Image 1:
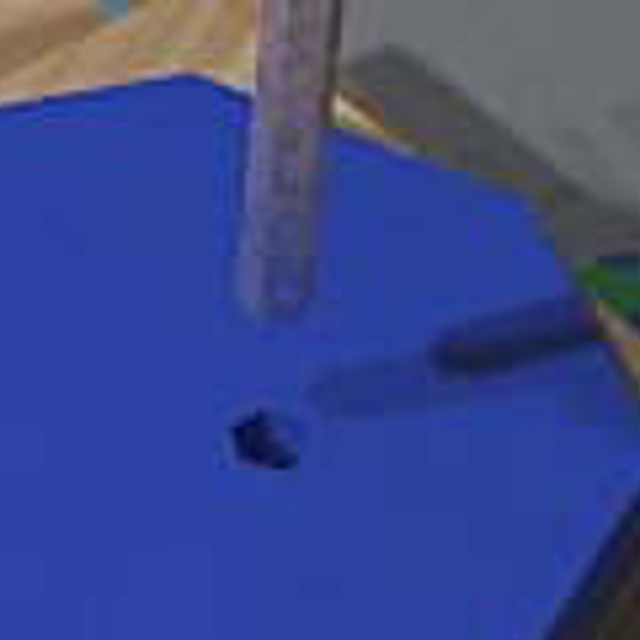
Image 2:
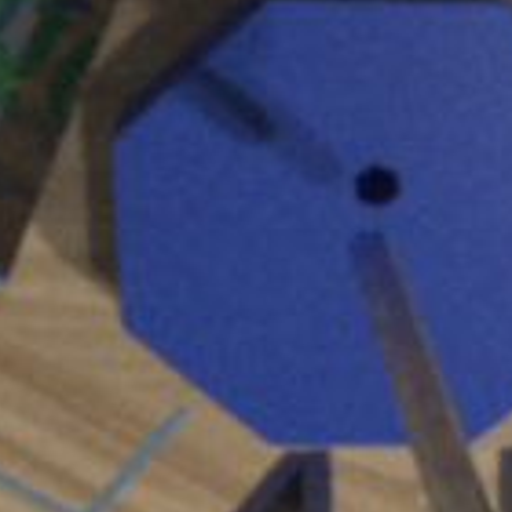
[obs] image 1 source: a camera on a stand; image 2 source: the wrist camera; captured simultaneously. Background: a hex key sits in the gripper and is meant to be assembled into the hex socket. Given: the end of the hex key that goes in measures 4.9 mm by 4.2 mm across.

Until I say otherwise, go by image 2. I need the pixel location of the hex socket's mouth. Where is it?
(376, 186)
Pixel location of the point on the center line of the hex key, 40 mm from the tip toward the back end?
(454, 491)
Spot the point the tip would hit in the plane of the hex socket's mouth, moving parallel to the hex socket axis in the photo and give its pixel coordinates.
(367, 200)
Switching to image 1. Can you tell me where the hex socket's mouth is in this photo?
(273, 440)
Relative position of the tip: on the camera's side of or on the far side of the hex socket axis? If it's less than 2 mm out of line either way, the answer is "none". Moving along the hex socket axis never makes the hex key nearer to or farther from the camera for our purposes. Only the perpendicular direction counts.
none
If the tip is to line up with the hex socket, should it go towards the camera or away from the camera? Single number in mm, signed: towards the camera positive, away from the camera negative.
+2
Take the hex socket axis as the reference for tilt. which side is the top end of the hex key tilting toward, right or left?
left
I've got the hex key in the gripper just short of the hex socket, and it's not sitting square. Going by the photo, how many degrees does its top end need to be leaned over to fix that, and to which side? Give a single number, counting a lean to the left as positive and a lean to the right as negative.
-2°
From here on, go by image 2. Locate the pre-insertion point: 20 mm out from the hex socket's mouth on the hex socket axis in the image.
(384, 282)
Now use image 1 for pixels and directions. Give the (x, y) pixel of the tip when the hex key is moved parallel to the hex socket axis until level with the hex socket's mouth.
(254, 420)
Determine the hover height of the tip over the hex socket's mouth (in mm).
10 mm
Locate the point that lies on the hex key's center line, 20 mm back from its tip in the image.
(297, 69)
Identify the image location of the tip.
(274, 299)
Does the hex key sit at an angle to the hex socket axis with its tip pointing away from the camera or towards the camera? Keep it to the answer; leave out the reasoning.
away
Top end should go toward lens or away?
away
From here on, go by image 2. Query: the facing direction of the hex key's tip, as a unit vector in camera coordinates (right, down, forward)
[-0.18, -0.39, 0.90]
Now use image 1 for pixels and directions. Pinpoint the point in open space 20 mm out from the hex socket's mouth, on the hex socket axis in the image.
(314, 191)
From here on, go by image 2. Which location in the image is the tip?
(370, 246)
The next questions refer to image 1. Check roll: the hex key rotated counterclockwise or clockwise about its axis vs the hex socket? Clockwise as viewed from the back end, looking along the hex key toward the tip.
counterclockwise
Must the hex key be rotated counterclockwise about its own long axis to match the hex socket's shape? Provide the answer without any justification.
no
